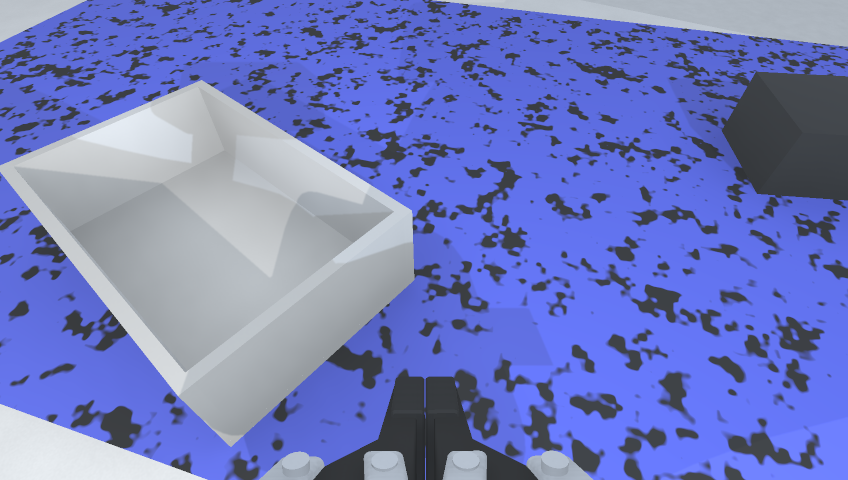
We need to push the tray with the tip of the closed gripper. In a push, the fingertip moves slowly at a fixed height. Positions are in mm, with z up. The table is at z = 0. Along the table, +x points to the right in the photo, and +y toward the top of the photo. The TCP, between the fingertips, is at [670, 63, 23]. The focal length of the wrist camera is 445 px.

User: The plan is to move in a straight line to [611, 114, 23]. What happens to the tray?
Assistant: It slides along with almost no turn.

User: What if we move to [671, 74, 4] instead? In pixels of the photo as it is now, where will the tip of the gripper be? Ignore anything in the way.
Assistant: [430, 407]
